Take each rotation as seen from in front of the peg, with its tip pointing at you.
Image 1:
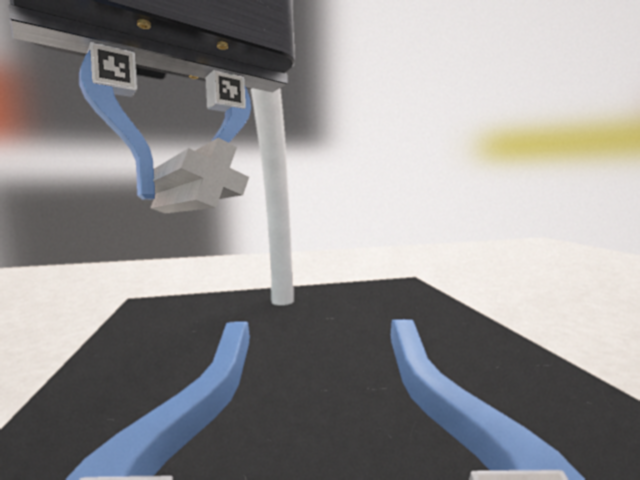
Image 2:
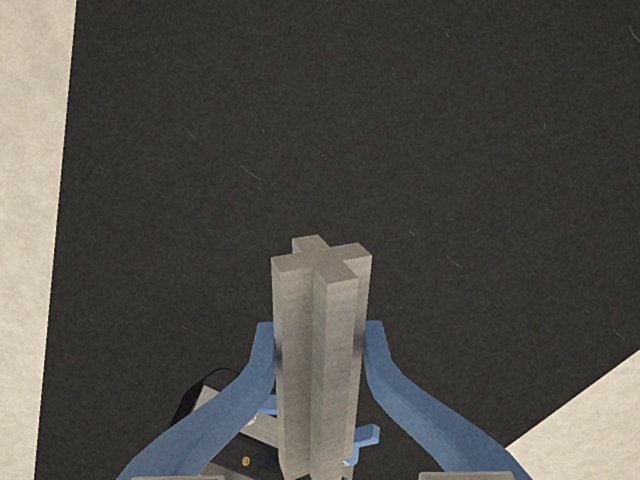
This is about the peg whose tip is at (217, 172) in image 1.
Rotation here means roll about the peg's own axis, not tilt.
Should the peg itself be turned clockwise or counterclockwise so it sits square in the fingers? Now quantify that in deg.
22° counterclockwise
